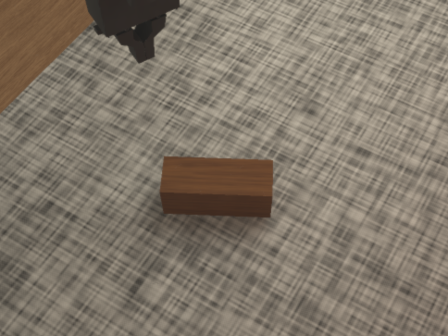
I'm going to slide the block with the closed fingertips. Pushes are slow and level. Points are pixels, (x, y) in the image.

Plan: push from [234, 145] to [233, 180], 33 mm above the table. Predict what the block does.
It slides, and turns clockwise by about 25° (seen from above).
